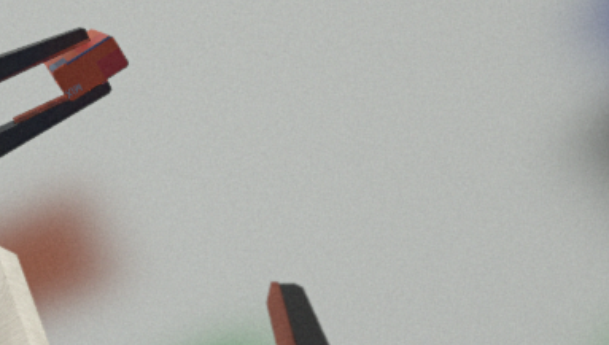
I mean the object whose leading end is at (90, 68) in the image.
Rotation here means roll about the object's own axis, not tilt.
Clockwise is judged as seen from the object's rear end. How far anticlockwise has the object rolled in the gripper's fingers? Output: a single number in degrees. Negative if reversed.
-7.4
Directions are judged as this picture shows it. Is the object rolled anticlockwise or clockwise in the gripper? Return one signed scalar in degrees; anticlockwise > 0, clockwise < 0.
7.4
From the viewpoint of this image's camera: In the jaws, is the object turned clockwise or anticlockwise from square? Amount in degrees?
7.4° anticlockwise
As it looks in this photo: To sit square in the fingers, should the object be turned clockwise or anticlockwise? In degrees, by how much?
7.4° clockwise
